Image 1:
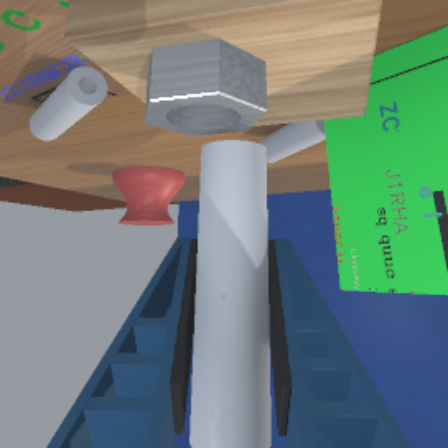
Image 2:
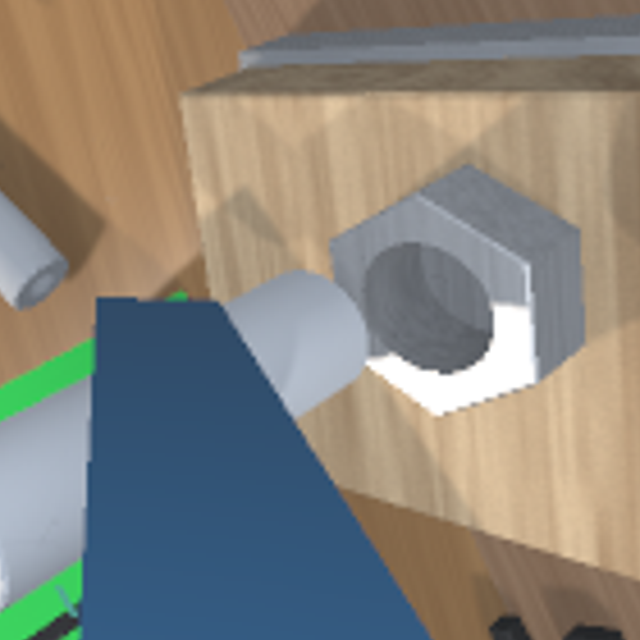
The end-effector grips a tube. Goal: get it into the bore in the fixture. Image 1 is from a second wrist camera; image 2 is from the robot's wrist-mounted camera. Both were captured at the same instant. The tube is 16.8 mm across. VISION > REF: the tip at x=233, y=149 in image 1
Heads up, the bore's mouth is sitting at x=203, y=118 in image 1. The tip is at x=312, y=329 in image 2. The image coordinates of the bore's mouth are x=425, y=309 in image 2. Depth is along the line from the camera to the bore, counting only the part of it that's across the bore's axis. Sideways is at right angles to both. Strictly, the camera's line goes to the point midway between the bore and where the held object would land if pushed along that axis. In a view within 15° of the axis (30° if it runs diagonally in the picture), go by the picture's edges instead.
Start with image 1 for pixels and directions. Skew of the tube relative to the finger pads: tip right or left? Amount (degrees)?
0°
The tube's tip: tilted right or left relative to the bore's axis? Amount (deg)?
1° right
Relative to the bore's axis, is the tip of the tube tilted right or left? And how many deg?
1° right
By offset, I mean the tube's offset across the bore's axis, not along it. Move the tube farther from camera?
No
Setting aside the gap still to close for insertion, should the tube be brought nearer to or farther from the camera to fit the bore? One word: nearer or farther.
nearer
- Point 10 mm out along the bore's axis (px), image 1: x=203, y=159
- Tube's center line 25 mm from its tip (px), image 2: x=189, y=401
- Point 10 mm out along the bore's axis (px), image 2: x=380, y=339
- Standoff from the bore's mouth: 4 mm
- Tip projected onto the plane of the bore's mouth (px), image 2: x=330, y=318
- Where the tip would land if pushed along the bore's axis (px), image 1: x=233, y=134
